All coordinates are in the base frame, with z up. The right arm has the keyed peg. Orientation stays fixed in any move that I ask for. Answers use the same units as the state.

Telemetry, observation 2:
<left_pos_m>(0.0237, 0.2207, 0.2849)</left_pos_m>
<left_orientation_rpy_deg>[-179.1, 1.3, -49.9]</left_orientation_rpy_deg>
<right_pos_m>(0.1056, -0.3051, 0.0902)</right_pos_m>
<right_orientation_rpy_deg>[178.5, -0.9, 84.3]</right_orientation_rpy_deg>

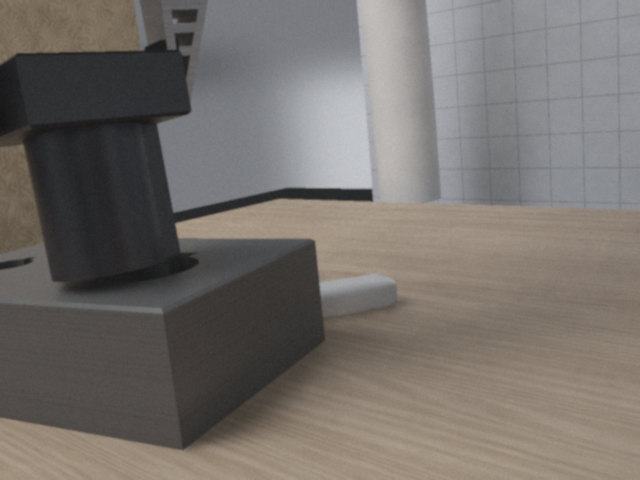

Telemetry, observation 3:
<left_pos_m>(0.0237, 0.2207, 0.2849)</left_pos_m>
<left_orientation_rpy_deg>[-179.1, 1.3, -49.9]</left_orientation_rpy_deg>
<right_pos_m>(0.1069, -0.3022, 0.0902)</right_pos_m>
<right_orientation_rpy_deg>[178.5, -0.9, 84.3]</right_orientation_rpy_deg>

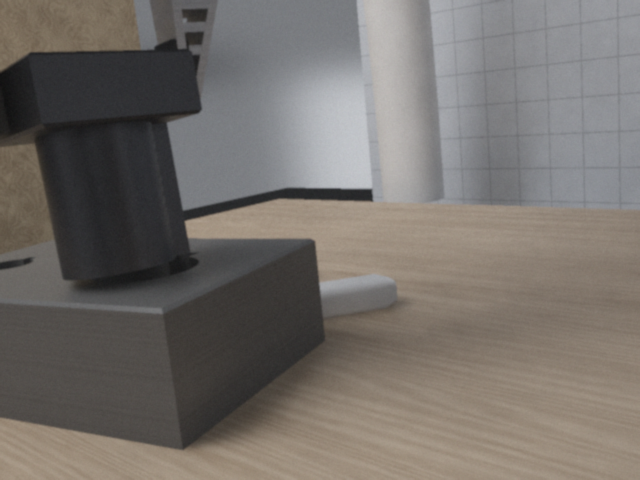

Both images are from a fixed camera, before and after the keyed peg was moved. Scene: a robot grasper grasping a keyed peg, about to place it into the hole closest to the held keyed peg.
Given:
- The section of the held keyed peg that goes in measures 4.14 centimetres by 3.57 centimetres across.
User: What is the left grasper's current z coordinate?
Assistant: 0.2849 m

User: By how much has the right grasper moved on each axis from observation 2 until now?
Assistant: (0.0013, 0.0029, 0.0000)

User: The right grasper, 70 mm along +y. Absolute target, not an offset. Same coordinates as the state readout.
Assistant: (0.1069, -0.2322, 0.0902)
